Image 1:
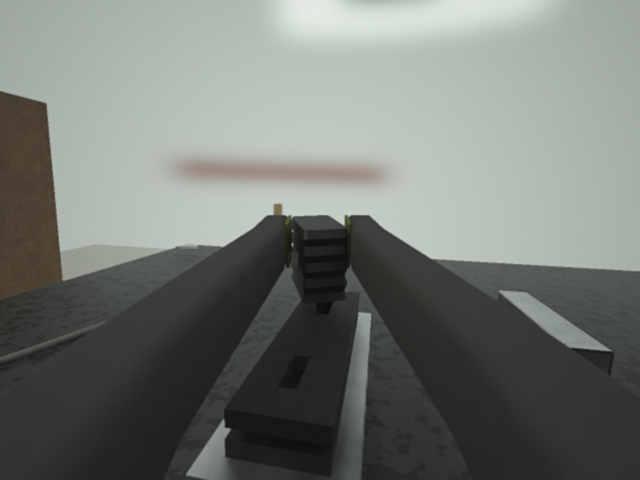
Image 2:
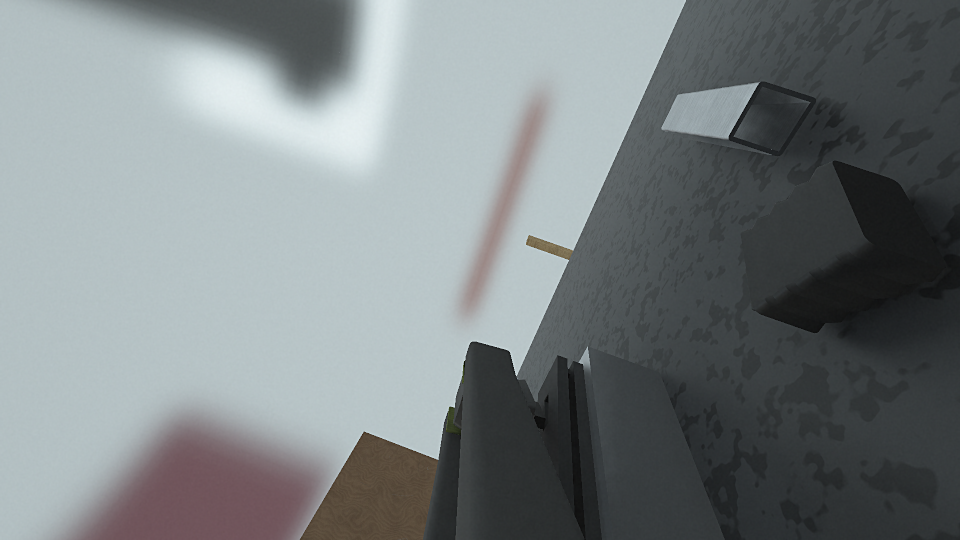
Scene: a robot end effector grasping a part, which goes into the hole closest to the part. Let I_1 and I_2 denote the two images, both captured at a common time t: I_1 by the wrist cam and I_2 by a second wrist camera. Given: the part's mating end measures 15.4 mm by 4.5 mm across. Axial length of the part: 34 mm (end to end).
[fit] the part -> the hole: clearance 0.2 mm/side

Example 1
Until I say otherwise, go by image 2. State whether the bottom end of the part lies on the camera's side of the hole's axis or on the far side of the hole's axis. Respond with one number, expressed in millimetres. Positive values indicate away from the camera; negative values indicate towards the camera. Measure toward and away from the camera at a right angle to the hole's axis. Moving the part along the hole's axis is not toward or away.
2.8
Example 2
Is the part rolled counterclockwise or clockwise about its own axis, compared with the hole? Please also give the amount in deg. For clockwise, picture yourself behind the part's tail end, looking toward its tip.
24 degrees counterclockwise
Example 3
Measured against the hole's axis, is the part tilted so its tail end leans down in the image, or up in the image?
Down
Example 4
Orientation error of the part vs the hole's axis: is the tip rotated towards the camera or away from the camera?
Away
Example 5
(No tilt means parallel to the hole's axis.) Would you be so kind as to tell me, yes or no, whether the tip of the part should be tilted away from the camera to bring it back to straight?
No
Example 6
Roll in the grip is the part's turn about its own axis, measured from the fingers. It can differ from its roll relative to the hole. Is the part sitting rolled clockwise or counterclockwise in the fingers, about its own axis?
Counterclockwise
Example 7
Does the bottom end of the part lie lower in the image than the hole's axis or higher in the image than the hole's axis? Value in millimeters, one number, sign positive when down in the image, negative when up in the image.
2.1
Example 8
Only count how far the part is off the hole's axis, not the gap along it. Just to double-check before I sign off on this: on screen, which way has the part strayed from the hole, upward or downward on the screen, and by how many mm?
Downward, 2.1 mm
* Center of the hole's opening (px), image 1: (324, 306)
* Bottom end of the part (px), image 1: (316, 303)
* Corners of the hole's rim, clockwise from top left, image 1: (322, 299), (333, 300), (327, 314), (315, 312)
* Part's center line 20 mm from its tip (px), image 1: (317, 256)
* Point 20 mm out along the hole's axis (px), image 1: (326, 258)
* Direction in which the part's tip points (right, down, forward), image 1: [-0.01, 0.97, 0.24]
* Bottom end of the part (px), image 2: (540, 415)
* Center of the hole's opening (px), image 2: (545, 411)
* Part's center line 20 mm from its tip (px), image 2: (493, 401)
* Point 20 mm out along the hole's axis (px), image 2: (498, 393)
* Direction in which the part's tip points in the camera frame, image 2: [0.96, 0.29, 0.04]
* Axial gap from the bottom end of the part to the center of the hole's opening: 0.9 mm
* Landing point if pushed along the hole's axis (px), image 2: (542, 416)
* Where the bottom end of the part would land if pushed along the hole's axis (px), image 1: (316, 305)
